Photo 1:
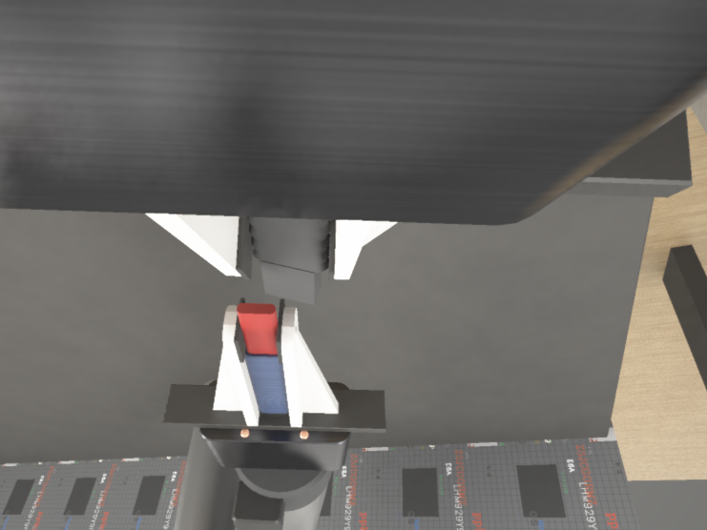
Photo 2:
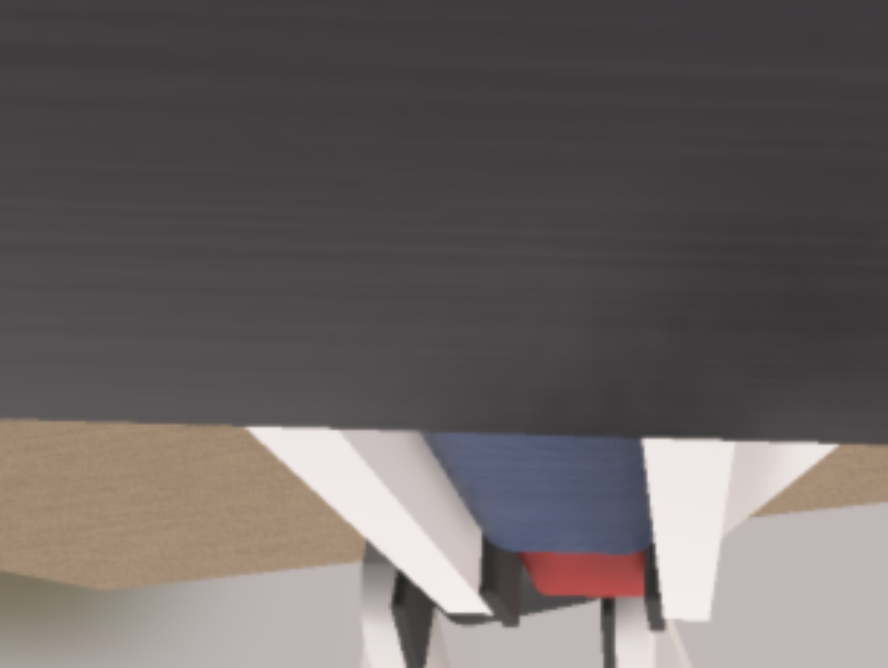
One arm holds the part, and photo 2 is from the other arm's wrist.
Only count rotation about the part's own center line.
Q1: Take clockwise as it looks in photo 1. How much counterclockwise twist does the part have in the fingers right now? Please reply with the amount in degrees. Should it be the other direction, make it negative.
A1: -13

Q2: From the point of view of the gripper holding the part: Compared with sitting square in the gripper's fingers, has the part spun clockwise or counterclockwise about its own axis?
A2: Clockwise
